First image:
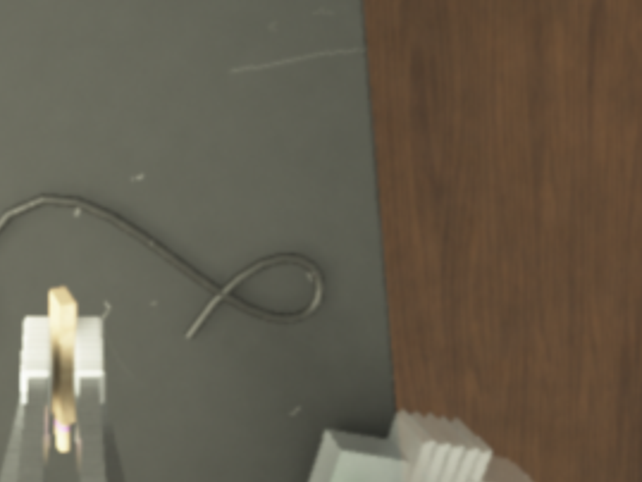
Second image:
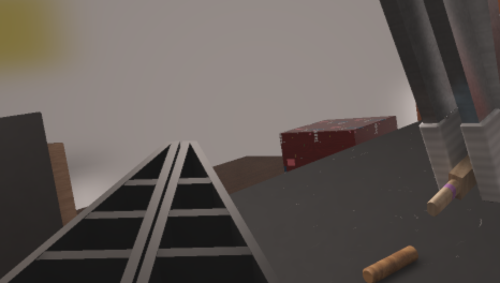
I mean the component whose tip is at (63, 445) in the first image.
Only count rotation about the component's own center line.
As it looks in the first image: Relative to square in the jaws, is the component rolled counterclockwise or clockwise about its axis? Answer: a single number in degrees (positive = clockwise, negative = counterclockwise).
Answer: -20
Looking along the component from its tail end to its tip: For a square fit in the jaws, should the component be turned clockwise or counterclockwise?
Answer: Clockwise
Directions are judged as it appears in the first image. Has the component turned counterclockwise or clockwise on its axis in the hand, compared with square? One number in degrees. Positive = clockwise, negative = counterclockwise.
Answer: -20
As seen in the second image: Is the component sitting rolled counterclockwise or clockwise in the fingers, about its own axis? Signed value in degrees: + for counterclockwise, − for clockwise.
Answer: -20
